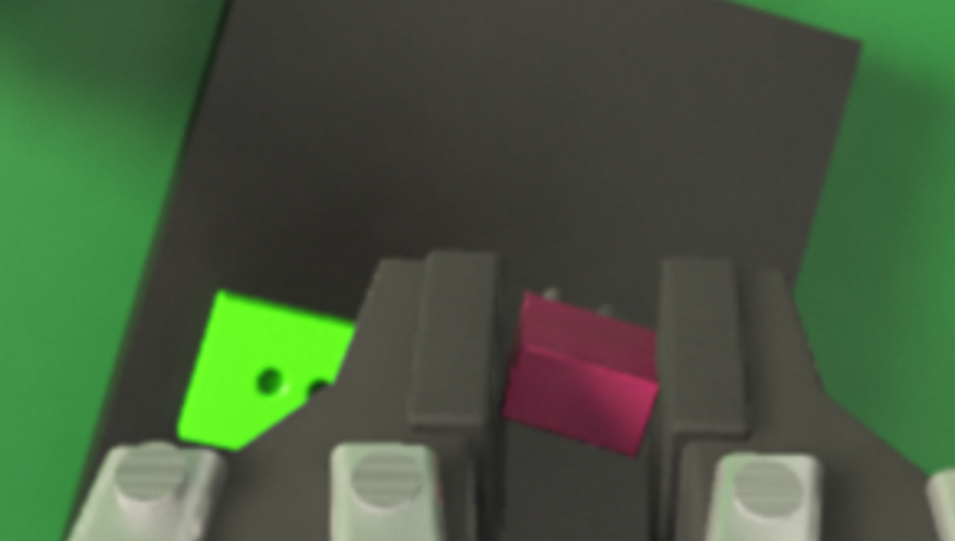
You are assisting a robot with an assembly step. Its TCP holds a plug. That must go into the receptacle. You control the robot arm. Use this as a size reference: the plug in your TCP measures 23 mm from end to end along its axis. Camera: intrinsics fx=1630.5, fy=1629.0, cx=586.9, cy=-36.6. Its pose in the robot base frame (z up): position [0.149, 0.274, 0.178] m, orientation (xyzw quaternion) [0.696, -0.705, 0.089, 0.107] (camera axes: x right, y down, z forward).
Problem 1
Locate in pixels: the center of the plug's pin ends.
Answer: (581, 307)

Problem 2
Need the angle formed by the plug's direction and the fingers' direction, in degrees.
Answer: 29°

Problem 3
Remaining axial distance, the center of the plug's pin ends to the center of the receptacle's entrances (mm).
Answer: 20.7 mm

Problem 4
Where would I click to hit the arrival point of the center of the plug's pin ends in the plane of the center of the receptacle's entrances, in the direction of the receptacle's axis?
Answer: (526, 261)

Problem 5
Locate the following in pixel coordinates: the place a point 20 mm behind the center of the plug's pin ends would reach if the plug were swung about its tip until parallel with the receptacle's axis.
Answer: (650, 365)

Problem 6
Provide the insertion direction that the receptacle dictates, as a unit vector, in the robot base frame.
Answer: [0.00, 0.00, -1.00]

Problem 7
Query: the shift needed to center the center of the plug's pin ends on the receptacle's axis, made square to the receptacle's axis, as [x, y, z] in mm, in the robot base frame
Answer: [-11.0, 23.5, 0.0]

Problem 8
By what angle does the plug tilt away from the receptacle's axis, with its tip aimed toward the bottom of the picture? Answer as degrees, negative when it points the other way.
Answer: -4

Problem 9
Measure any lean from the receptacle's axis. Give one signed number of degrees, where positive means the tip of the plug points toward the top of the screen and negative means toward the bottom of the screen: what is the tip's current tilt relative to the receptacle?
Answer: 4

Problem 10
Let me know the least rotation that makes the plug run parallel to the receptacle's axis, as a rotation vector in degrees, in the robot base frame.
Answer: [16, 4, 0]

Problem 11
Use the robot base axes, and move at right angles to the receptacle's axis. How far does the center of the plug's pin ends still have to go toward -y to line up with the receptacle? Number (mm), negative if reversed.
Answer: -23.5

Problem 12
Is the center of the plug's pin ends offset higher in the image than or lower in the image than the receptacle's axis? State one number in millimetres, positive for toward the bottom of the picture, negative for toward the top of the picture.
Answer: -11.2

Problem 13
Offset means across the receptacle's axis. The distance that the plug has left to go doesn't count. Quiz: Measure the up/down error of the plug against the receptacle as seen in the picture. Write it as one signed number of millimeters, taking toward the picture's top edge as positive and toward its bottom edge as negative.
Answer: +11.2 mm

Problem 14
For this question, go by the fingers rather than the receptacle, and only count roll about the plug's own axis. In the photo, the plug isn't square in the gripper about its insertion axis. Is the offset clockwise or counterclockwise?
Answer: Clockwise

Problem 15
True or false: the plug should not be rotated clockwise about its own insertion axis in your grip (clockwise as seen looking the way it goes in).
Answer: True
